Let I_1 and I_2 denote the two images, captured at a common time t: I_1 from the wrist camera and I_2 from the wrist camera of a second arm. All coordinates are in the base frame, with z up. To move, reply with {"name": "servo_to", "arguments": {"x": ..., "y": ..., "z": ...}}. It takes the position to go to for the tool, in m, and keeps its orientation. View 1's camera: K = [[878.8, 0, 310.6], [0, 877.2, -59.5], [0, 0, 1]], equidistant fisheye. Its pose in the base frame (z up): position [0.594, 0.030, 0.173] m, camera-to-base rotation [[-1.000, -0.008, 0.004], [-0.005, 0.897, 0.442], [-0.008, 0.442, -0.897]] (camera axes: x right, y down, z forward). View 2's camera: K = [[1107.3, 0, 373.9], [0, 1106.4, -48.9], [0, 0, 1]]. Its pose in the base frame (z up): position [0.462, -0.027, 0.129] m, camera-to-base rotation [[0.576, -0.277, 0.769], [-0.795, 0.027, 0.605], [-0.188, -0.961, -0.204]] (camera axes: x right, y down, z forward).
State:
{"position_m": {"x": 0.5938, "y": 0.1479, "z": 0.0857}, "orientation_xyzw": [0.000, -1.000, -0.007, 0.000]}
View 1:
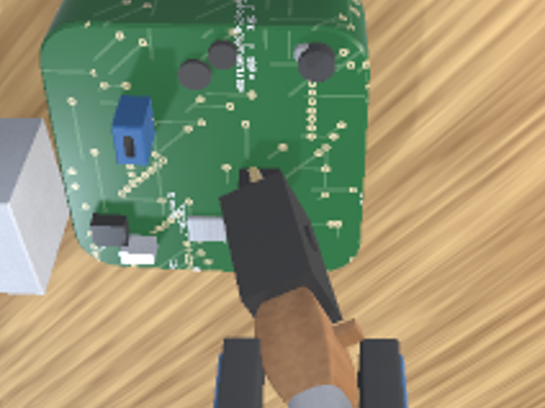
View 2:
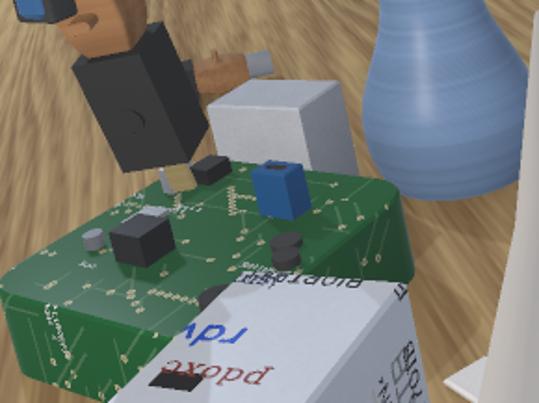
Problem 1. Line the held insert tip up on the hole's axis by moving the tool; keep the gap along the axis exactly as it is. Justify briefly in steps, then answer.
Now at {"x": 0.5938, "y": 0.1479, "z": 0.0857}
Move by {"x": 0.0272, "y": 0.0000, "z": 0.0000}
x: 0.5938 + 0.0272 = 0.6210
y: 0.1479 + 0.0000 = 0.1479
z: 0.0857 + 0.0000 = 0.0857
Answer: {"name": "servo_to", "arguments": {"x": 0.6210, "y": 0.1479, "z": 0.0857}}
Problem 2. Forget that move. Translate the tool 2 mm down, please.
{"name": "servo_to", "arguments": {"x": 0.5938, "y": 0.1479, "z": 0.0837}}
